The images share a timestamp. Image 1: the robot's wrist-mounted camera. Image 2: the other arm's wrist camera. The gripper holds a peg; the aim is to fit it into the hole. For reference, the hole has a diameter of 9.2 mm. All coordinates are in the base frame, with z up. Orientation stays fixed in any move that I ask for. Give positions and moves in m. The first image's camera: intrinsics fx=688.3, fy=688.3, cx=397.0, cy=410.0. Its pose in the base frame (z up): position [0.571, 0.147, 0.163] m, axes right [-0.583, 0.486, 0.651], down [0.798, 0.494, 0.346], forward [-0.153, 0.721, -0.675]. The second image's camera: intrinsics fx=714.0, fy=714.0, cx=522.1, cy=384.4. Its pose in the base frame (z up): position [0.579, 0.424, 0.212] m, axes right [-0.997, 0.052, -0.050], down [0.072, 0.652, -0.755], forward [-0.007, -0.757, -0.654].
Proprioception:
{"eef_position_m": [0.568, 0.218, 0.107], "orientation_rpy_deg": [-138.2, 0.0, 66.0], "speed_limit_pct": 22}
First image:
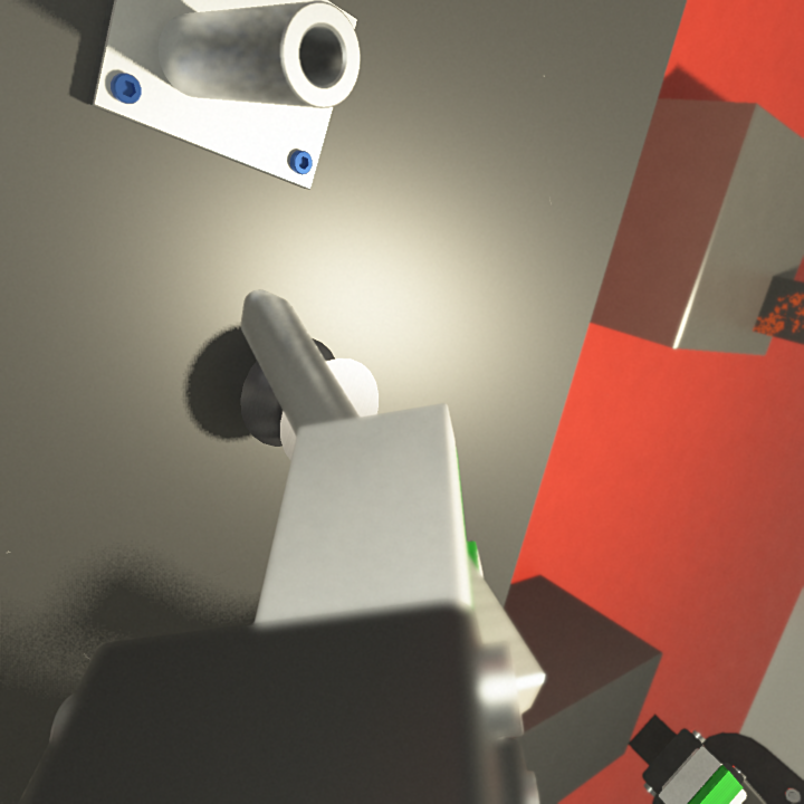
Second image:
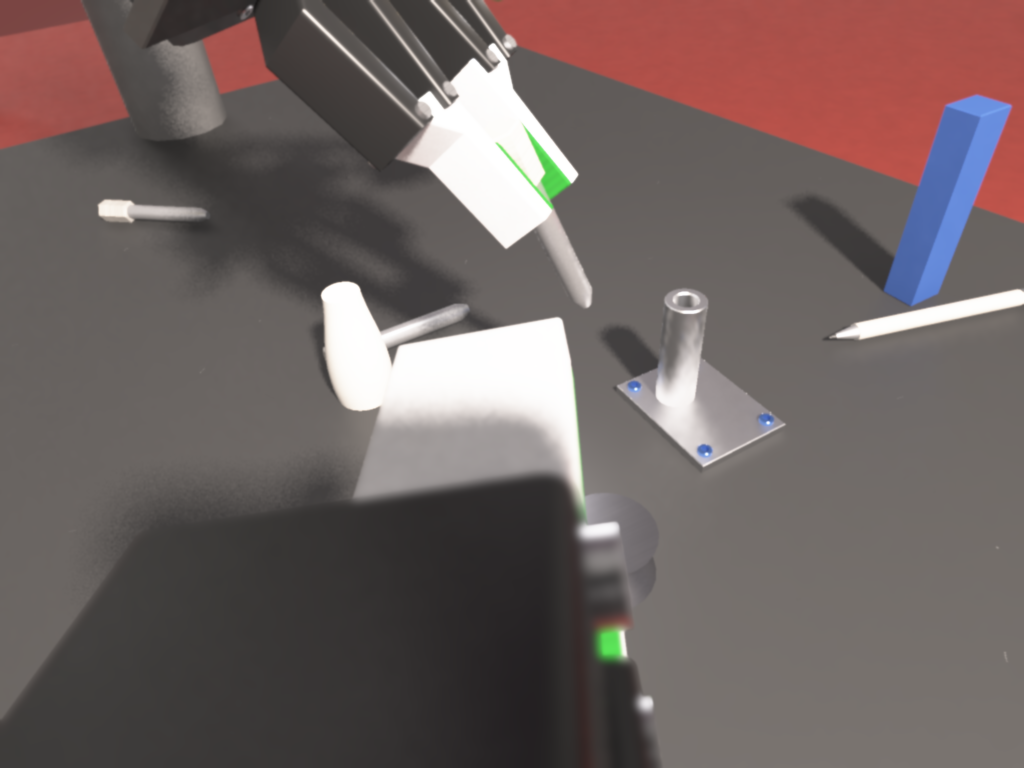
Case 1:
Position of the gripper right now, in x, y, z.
[0.568, 0.218, 0.107]
